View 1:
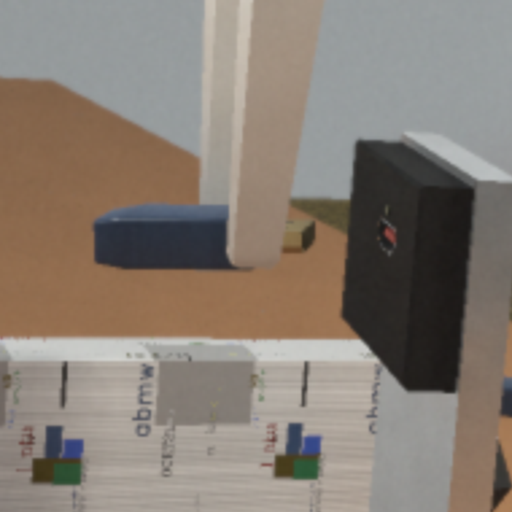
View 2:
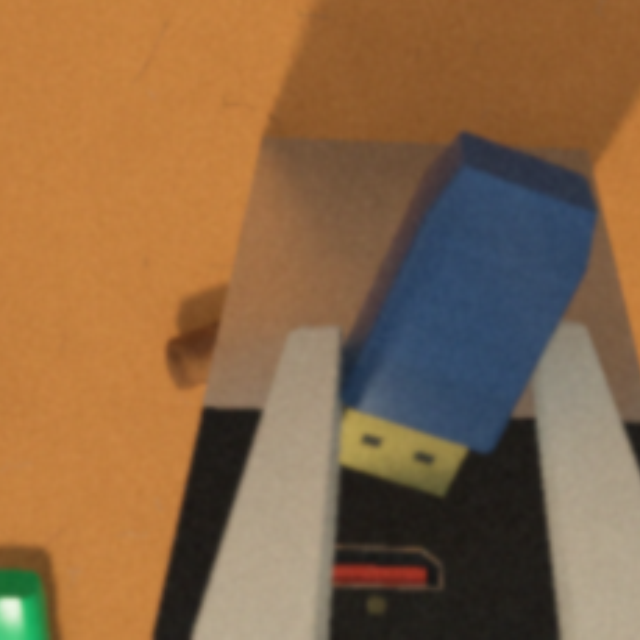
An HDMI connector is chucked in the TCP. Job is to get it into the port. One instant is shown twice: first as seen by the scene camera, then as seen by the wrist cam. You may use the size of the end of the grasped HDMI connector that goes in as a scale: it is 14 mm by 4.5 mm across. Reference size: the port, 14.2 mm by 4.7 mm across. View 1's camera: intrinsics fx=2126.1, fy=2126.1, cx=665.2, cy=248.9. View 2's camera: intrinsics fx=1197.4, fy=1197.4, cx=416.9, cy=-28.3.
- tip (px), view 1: x=309, y=237
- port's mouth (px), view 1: x=386, y=236
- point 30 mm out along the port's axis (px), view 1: x=230, y=229
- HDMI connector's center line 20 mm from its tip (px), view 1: x=204, y=236
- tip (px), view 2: x=383, y=464
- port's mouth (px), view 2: x=377, y=567
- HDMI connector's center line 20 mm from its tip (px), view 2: x=453, y=321
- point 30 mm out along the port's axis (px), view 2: x=386, y=364
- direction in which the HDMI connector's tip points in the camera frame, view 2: [-0.38, 0.88, 0.28]
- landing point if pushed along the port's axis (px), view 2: x=378, y=560
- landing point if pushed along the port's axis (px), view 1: x=386, y=241
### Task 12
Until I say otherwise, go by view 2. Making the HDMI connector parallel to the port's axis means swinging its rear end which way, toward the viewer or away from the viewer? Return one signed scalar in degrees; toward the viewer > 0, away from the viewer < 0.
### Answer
6
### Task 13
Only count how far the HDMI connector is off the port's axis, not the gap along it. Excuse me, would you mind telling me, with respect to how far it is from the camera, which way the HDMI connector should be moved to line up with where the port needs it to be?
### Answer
Nearer the camera
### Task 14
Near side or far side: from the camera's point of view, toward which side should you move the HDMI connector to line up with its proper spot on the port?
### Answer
Near side
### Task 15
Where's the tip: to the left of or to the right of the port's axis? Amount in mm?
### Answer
0 mm
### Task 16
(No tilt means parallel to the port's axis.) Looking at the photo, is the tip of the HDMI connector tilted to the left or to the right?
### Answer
To the left.
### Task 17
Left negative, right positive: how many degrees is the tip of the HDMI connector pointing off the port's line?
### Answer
-20°
